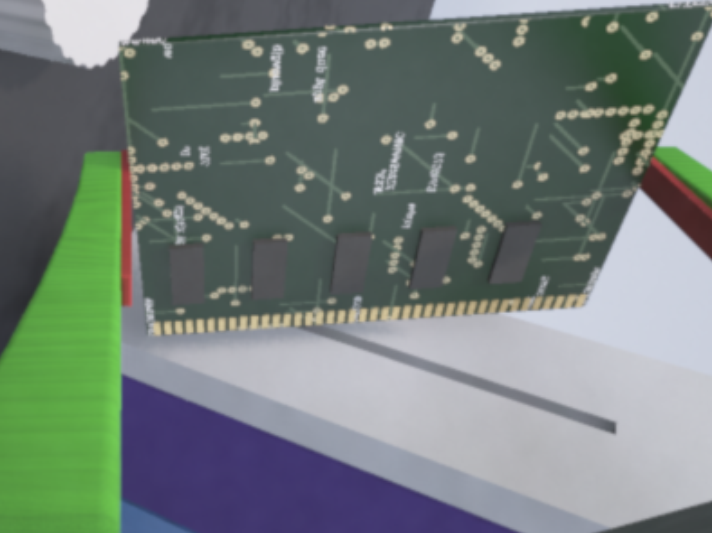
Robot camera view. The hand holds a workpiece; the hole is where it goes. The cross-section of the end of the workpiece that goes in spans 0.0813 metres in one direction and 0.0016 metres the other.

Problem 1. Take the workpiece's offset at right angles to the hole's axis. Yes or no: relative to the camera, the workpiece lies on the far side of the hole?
No

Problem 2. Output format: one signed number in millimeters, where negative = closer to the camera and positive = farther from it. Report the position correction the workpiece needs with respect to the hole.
7

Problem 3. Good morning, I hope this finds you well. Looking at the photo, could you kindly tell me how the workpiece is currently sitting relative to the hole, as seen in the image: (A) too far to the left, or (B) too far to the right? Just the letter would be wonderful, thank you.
A

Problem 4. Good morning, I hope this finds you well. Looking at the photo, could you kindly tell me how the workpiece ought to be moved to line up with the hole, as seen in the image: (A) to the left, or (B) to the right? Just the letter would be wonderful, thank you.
B

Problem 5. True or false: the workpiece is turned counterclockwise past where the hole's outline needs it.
True

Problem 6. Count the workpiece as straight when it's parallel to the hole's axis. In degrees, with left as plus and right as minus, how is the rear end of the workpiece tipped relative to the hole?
-2°
